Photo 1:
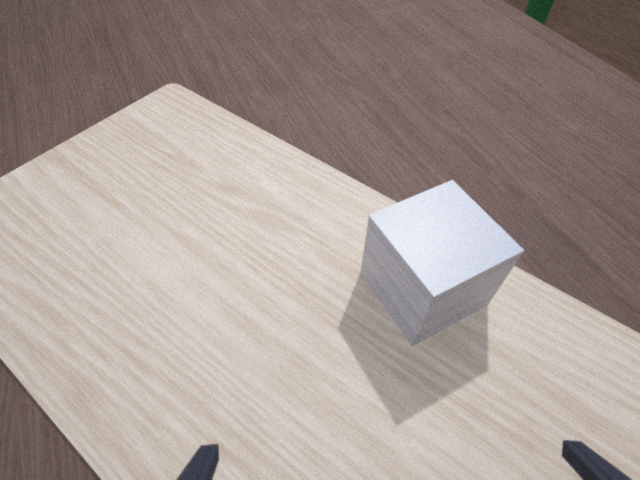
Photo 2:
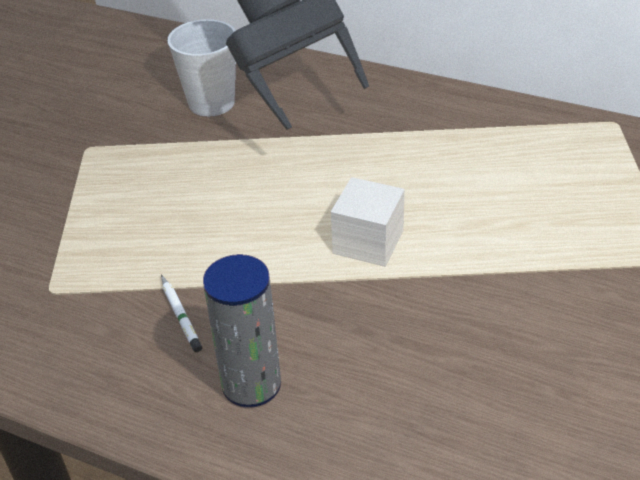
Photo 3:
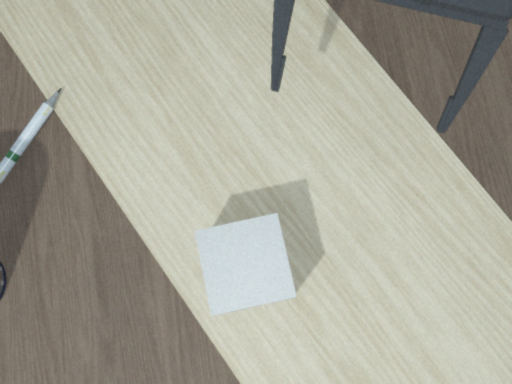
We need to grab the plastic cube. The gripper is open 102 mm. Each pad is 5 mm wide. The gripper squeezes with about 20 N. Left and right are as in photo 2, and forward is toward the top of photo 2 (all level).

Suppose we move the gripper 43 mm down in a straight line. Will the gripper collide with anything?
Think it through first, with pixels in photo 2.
Path of the gripper's tip: [329, 107] to [330, 141]
Height above the table: 90 mm to 47 mm
Nothing is in the way.
Answer: No.
